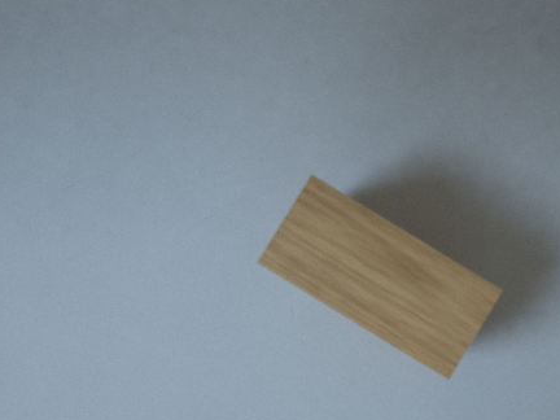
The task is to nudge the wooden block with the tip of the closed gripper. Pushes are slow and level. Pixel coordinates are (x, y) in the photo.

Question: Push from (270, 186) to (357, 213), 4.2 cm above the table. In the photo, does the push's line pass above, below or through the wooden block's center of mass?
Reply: Above it

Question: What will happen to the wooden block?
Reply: It slides, and turns clockwise by about 20° (seen from above).
